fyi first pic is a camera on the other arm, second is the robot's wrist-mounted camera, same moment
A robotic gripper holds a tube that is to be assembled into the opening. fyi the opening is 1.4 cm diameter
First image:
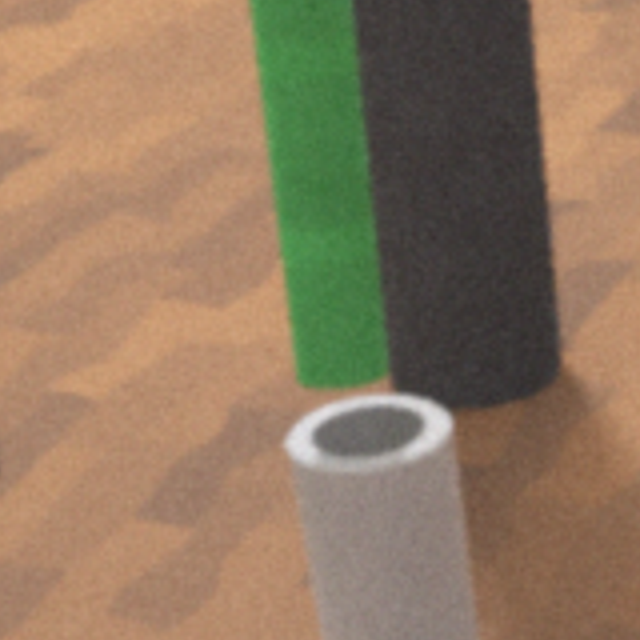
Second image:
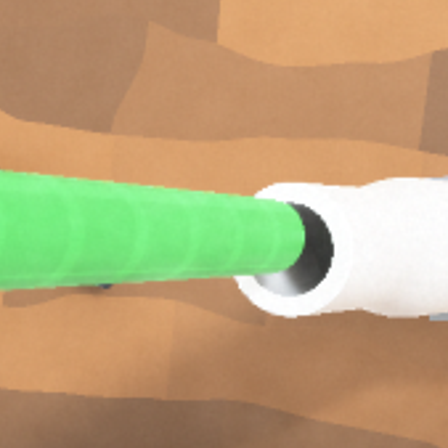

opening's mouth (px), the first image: [368, 430]
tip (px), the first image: [342, 375]
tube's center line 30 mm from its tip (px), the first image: [312, 105]
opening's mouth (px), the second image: [288, 249]
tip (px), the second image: [267, 236]
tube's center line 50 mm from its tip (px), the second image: [162, 234]
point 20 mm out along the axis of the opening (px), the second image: [236, 250]
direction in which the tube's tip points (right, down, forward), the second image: [0.27, 0.01, 0.96]
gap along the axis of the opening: 7.2 mm
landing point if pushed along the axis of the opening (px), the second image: [285, 236]
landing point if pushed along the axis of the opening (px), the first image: [351, 431]
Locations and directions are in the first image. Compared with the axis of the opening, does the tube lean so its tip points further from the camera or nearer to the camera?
nearer
